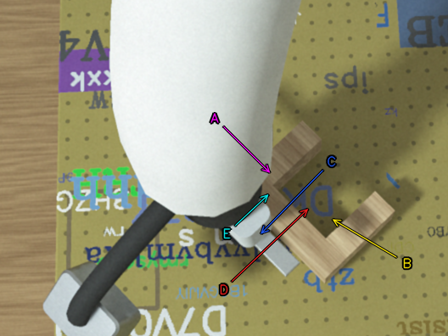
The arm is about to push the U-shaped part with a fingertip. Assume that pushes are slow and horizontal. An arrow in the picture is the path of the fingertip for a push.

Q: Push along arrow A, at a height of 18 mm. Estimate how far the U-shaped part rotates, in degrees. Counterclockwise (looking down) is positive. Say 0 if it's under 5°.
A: 0
